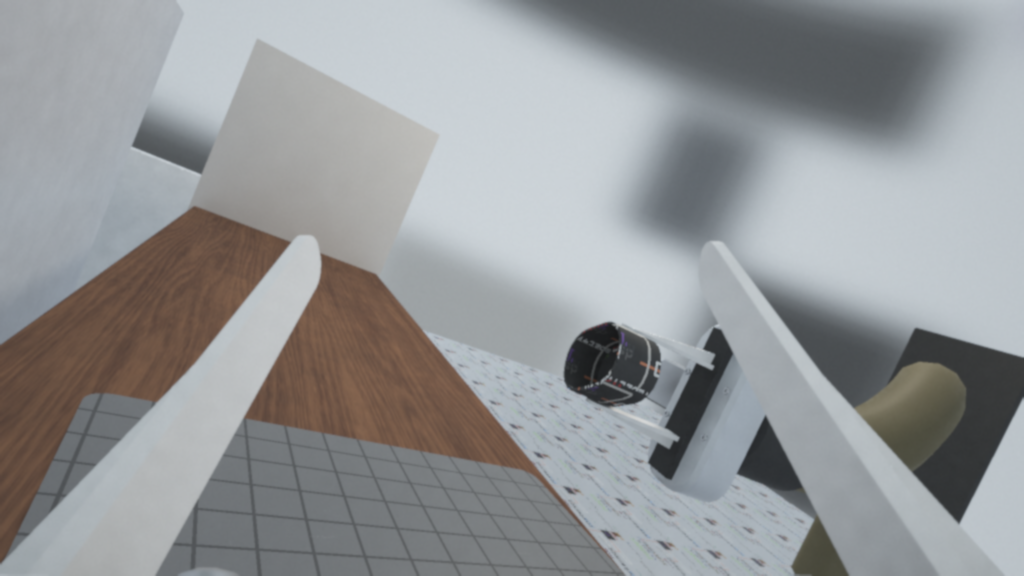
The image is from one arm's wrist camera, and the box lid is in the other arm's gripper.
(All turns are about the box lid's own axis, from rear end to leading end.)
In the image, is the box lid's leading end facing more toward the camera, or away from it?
toward
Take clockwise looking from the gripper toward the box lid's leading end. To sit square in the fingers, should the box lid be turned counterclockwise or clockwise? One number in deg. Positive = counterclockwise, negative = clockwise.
+29
